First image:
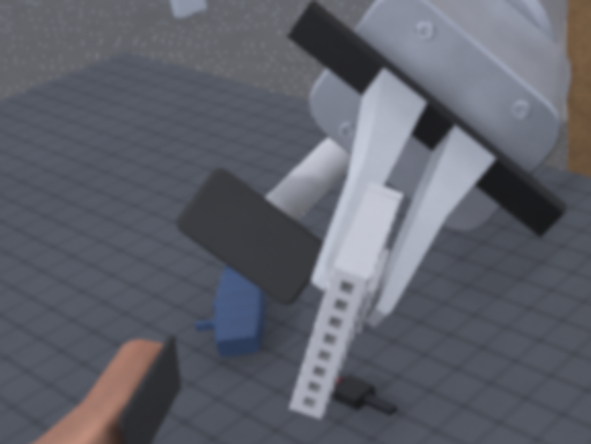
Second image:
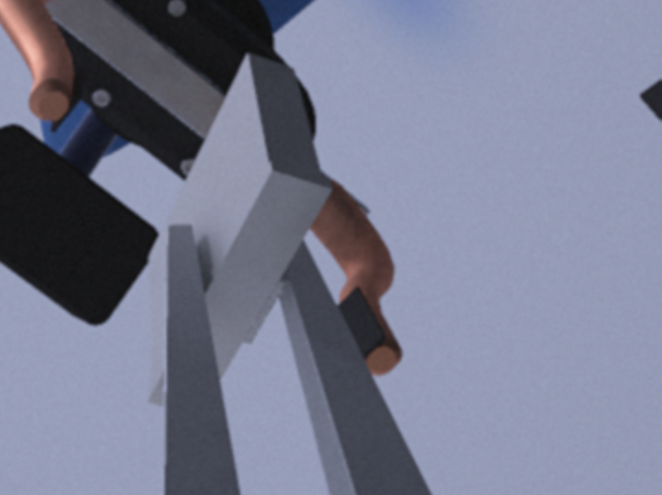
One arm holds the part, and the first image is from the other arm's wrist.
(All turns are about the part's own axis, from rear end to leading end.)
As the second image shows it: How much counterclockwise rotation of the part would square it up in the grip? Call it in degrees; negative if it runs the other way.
+19
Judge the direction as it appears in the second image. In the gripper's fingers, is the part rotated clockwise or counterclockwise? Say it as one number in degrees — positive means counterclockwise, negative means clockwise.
-19
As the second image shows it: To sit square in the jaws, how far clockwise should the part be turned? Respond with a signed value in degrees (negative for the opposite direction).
-19
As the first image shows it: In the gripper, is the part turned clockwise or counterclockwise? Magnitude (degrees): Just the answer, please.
counterclockwise, 19°
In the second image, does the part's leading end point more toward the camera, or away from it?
away
